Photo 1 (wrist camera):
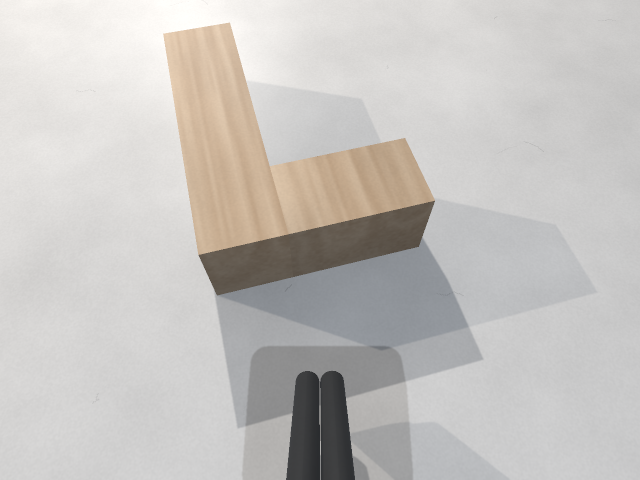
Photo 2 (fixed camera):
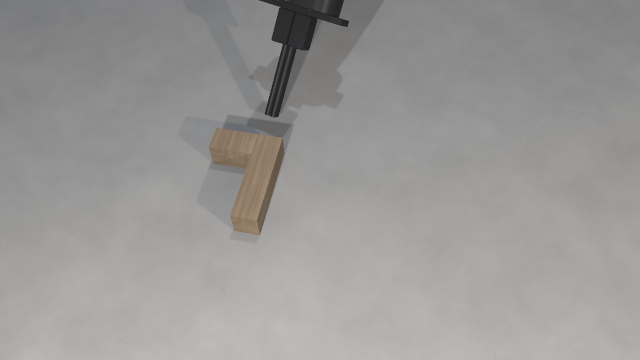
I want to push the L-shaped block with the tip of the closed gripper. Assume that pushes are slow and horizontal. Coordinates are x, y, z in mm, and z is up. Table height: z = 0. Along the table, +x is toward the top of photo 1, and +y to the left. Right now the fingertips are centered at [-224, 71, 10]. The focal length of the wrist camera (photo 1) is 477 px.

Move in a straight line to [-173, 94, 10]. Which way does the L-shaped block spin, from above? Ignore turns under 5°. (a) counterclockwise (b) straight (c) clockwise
c

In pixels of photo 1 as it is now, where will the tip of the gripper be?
[247, 223]

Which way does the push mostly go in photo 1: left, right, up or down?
up

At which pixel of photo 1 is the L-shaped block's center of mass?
[260, 165]
